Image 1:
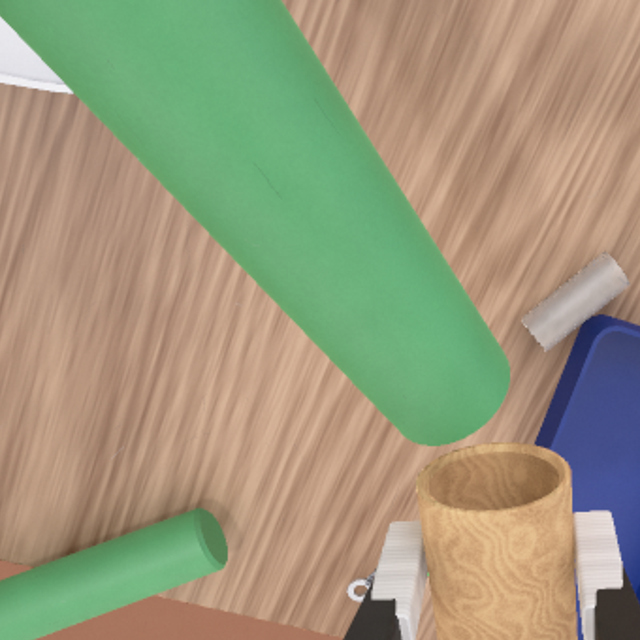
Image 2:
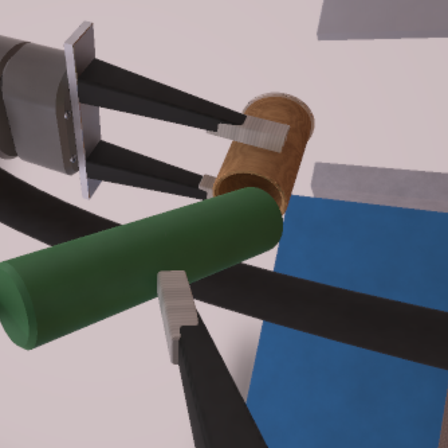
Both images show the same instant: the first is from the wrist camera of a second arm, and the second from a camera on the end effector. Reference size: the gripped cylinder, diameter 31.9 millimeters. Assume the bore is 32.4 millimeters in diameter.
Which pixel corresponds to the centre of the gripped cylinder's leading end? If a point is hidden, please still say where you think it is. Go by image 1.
(453, 393)

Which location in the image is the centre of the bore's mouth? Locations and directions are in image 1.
(493, 474)

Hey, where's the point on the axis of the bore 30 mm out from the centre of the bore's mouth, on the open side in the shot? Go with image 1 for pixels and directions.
(482, 358)

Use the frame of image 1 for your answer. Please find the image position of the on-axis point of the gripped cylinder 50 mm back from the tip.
(339, 249)

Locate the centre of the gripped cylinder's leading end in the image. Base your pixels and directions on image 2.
(257, 218)

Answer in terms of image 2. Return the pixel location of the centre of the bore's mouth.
(248, 198)

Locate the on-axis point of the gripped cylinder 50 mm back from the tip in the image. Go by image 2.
(181, 246)

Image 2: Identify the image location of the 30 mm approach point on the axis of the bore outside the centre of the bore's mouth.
(232, 242)

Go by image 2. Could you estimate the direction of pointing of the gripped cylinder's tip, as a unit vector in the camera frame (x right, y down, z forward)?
[0.82, -0.24, 0.52]

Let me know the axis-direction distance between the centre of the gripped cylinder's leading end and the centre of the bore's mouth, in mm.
19.0 mm

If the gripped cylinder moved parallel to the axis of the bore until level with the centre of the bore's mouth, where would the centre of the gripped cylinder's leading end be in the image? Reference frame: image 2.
(266, 191)

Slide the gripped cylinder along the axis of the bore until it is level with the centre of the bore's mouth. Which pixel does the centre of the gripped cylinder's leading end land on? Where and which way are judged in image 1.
(461, 462)

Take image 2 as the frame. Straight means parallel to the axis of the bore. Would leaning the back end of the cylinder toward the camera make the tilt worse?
Yes

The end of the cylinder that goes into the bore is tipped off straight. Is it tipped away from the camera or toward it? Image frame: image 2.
away

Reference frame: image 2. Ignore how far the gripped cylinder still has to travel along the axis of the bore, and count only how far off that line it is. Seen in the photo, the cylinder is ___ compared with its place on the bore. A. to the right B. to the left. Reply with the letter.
A

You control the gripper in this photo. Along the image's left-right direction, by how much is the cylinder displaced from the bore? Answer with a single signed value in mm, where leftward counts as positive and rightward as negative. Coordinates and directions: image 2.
-7.0 mm

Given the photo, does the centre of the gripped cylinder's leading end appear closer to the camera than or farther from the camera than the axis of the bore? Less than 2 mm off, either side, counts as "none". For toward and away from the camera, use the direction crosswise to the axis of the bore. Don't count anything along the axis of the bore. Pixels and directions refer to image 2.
Closer

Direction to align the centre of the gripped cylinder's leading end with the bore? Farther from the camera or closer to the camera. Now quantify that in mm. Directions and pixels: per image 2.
Farther, 8.9 mm

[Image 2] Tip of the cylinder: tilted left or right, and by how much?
Right by 31°

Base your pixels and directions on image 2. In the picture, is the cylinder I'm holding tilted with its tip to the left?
No

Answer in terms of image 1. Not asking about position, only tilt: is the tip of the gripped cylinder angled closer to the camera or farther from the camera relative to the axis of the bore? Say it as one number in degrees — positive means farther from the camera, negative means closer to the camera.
30

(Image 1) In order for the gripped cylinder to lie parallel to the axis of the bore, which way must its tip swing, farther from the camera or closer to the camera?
Closer
